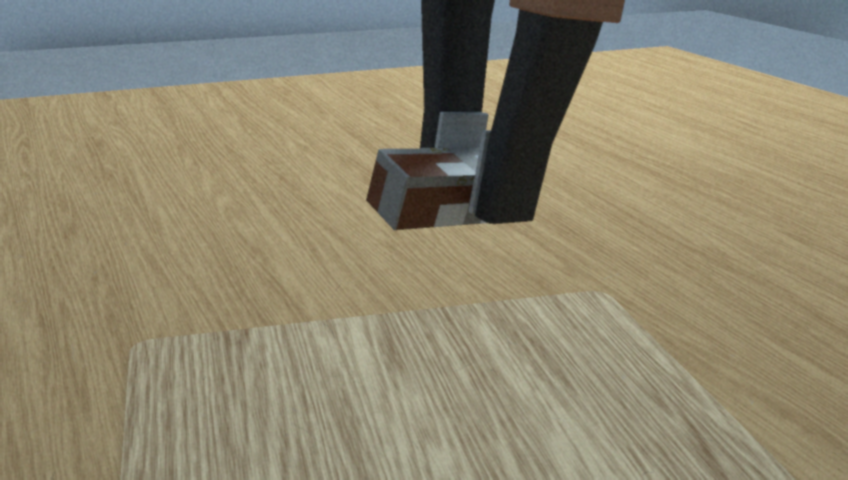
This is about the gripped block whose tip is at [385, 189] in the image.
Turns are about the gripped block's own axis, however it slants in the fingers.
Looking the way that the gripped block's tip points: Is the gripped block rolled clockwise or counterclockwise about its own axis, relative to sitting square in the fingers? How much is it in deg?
counterclockwise, 11°
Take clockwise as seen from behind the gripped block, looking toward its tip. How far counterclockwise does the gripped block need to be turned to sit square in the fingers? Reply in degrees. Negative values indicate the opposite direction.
-11
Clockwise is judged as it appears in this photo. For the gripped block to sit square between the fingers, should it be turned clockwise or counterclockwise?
counterclockwise
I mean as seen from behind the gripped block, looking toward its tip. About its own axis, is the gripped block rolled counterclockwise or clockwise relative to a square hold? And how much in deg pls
counterclockwise, 11°
